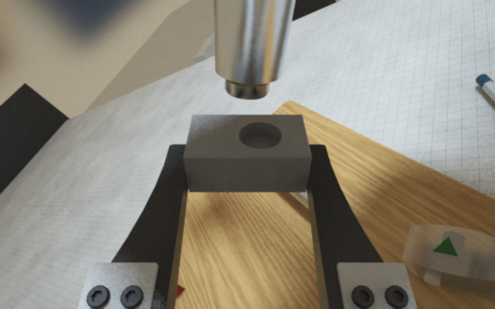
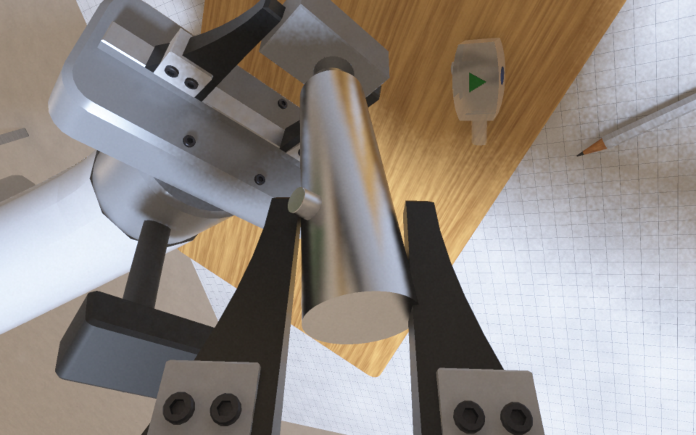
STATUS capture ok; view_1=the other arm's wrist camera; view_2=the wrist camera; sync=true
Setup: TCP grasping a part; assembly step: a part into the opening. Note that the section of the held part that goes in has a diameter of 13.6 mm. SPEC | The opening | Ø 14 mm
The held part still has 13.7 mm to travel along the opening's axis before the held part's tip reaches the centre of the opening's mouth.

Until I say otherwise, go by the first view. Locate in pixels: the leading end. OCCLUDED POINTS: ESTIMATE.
[246, 90]
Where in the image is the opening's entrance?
[260, 134]
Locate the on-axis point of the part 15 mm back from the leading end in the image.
[250, 40]
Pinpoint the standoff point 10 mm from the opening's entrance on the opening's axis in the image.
[261, 108]
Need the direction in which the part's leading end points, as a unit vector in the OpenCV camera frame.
[-0.08, 0.81, 0.58]
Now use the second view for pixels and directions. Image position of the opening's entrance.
[333, 74]
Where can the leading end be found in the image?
[330, 85]
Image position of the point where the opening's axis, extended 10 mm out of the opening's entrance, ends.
[332, 93]
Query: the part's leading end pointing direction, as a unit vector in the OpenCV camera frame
[-0.11, -0.79, 0.60]
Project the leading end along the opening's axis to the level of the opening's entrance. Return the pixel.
[332, 58]
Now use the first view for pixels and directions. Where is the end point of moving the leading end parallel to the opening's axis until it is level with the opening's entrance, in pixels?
[246, 126]
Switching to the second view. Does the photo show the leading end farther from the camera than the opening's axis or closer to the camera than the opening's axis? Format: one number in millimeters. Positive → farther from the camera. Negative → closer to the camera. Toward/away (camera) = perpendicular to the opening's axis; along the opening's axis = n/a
-6.1
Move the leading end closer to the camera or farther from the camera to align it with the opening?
farther
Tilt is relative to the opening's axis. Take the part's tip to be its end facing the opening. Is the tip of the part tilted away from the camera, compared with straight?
Yes
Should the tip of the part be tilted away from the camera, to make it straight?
No
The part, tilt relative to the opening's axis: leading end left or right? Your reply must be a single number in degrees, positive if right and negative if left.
-7
